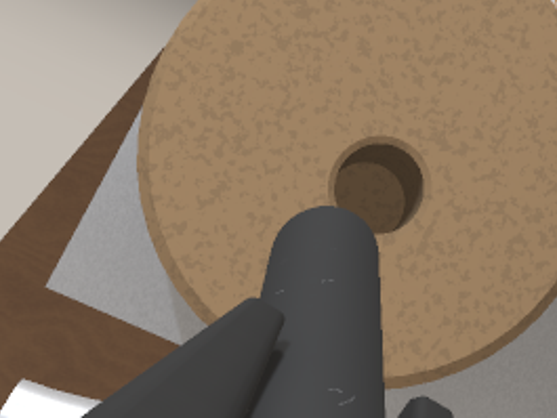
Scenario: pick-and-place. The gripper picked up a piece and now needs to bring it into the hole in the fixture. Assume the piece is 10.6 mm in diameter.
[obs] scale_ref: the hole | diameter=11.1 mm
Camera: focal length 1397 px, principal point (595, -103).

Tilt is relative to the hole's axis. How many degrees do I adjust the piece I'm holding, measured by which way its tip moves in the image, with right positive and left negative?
-4°

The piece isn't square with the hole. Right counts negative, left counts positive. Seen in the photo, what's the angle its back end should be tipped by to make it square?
-4°

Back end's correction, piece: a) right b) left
a

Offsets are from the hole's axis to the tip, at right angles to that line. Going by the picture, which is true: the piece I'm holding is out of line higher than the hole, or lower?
lower

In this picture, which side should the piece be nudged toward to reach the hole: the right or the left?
It should be nudged toward the right.

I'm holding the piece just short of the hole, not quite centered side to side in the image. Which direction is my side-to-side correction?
Rightward.

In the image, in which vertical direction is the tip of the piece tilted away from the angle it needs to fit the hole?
Up
